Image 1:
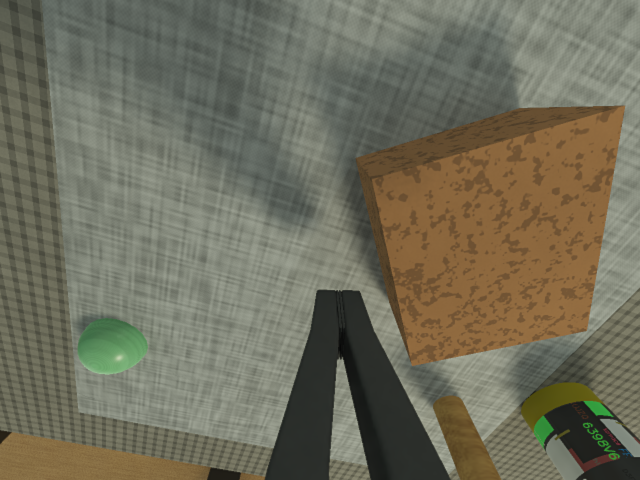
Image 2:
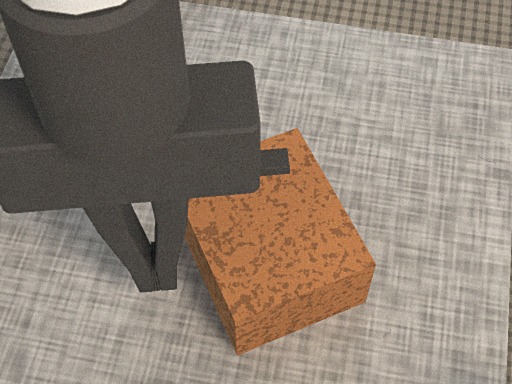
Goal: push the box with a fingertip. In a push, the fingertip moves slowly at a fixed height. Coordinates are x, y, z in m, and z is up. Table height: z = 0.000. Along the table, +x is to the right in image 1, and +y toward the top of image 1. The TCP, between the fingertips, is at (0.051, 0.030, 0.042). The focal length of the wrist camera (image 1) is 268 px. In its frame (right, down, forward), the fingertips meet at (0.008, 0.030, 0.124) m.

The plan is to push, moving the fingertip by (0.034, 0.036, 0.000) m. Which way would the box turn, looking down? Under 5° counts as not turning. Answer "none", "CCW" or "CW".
CW
